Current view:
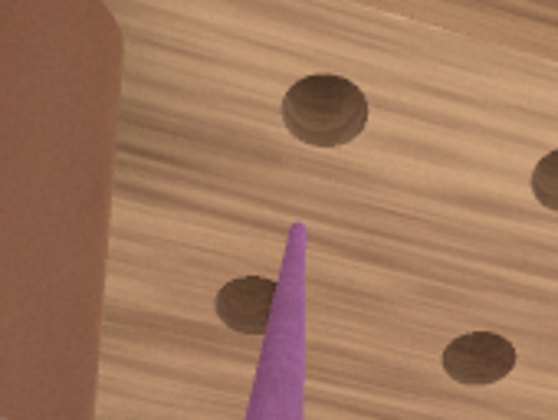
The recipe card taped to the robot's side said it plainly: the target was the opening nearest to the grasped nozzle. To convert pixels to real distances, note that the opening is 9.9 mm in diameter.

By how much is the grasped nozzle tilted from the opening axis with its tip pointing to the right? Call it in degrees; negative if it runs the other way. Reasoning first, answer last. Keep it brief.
Tip at (298, 228)
20 mm back along its center line: (282, 354)
If it were straight, that would be at (299, 354)
The difference has a component of 16.4 px to the left
At about 9.37 px/mm, that's 16.4 / 9.37 = 1.8 mm
Its tail end leans asin(1.8 / 20) = 5° that way, so its tip points to the right
=> 5

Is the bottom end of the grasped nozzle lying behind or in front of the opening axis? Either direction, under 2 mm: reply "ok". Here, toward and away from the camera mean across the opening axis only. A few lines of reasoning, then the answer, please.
Tip at (298, 228), opening at (324, 111)
Gap along the axis ≈ 10.7 mm
Pushed straight in, it lands at (297, 166)
Its miss has a component of 55.1 px away from the viewer
Scale that way ≈ 7.25 px/mm
Offset = 55.1 / 7.25 = 7.6 mm
=> Behind

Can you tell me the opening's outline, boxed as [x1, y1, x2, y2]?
[281, 73, 368, 147]

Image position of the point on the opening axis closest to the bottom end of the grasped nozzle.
(326, 174)

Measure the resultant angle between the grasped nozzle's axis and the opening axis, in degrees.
5°
